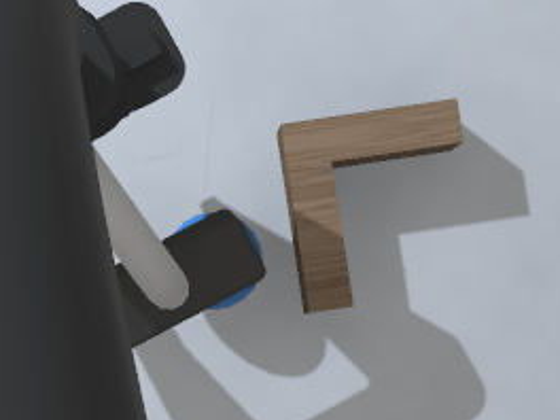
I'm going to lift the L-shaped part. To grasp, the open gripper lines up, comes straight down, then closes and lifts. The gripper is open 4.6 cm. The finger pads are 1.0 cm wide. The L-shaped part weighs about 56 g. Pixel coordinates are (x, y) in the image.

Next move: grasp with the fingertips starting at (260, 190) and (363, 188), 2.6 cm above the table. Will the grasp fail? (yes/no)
no
